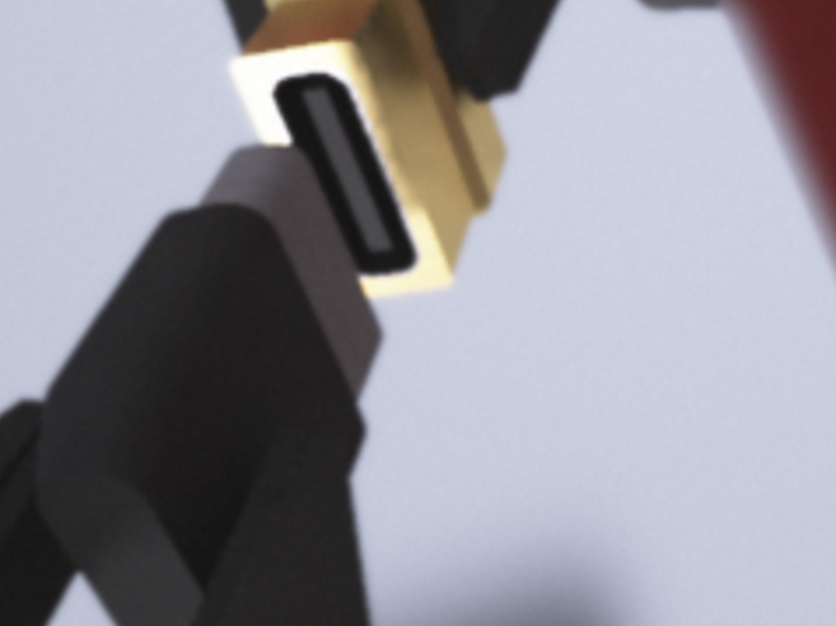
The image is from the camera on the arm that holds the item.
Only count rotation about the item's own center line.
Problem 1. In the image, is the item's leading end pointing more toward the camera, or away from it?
away
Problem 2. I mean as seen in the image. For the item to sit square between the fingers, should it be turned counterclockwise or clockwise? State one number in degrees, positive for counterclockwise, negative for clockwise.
-18.0
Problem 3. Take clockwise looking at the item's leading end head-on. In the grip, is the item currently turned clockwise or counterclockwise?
clockwise
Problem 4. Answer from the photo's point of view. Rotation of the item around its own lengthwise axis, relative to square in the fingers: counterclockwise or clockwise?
counterclockwise
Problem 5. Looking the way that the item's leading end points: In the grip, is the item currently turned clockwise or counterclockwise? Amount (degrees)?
counterclockwise, 18.0°
